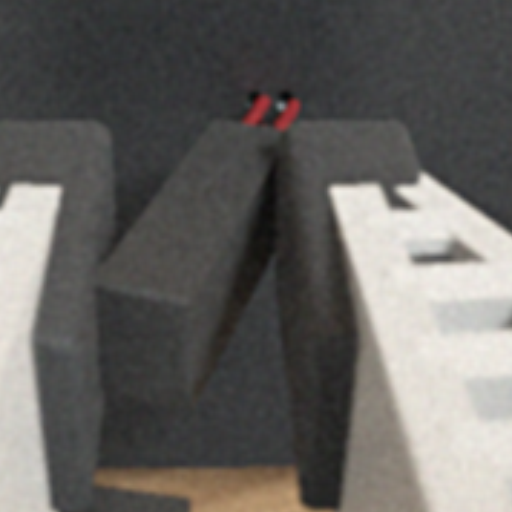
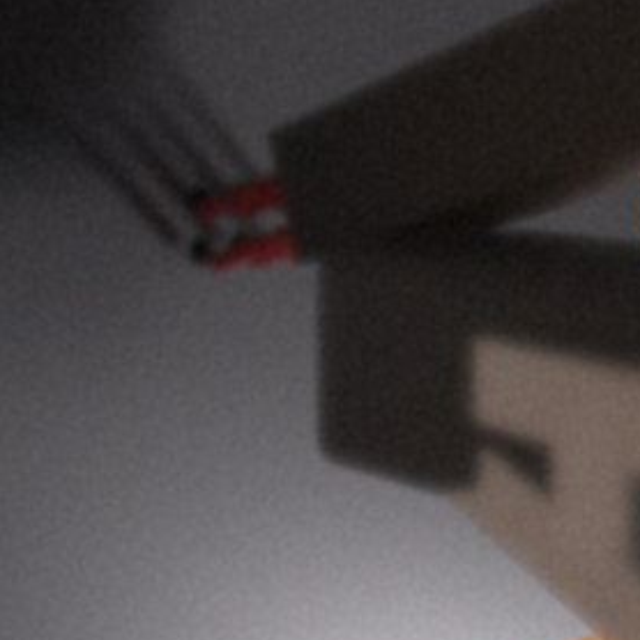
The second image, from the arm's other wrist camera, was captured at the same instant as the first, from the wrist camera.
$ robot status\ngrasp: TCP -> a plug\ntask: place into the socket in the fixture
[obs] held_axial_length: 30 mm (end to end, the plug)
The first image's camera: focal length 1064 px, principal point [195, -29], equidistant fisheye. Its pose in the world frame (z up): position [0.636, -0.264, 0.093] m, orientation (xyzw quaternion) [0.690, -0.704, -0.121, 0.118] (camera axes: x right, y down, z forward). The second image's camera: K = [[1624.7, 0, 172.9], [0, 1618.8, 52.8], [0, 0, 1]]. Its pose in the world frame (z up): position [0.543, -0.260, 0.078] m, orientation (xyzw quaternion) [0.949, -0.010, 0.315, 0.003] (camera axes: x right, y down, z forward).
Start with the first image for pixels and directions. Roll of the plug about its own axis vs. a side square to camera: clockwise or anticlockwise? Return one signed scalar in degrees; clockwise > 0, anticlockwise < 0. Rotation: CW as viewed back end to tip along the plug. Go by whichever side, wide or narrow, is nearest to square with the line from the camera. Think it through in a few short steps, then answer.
Across its tip, its midline runs from [259, 128] to [296, 133]
Square to the camera, that would run from [261, 120] to [294, 140]
So it's rolled about 25° anticlockwise
Answer: -25

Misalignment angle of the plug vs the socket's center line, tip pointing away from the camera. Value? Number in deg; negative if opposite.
4

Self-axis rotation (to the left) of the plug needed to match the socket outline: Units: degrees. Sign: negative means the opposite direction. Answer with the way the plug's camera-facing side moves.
1

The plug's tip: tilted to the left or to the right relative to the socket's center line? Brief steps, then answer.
Tip at [277, 130]
30 mm back along its center line: [143, 347]
If it were straight, that would be at [312, 369]
The difference has a component of 165.2 px to the left
At about 17.04 px/mm, that's 165.2 / 17.04 = 9.7 mm
Its back end leans asin(9.7 / 30) = 19° that way, so its tip points to the right
Answer: Right

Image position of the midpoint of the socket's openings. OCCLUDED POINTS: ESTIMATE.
[269, 126]

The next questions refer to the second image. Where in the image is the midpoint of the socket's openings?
[240, 219]

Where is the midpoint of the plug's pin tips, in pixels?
[250, 234]

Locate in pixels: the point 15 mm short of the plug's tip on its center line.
[463, 148]

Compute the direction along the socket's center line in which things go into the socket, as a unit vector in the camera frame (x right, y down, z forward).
[-0.60, 0.00, 0.80]

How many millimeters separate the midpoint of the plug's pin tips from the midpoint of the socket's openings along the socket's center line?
0.8 mm

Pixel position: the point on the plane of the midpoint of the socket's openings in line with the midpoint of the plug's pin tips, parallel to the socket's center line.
[240, 232]

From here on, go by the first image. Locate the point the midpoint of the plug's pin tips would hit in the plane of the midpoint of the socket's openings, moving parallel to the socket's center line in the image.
[277, 126]
